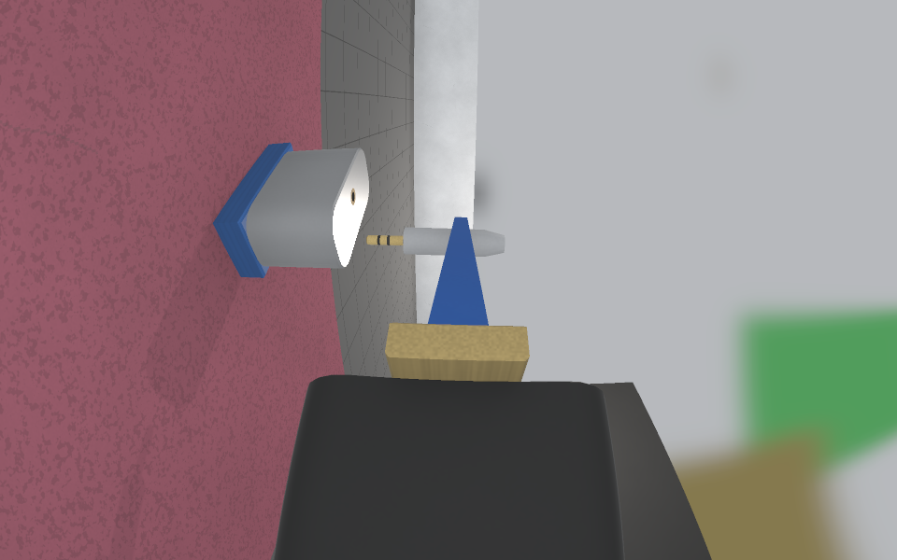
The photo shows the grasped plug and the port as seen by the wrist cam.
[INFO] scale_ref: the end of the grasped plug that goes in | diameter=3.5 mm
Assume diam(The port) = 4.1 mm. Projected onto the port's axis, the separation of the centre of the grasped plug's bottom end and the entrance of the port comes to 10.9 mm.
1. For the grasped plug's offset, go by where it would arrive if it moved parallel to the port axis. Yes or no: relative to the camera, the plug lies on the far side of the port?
No

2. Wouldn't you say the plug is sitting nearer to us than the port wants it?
Yes

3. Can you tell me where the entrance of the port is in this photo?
(353, 196)

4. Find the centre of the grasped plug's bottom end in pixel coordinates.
(366, 239)

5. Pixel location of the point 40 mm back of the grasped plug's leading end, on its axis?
(478, 243)

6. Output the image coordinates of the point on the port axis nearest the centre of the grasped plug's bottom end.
(378, 196)

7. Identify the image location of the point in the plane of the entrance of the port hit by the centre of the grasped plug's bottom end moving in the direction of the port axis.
(338, 239)

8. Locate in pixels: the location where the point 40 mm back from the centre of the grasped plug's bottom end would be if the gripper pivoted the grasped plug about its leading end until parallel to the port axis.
(478, 242)

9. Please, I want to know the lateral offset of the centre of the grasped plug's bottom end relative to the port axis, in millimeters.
25 mm
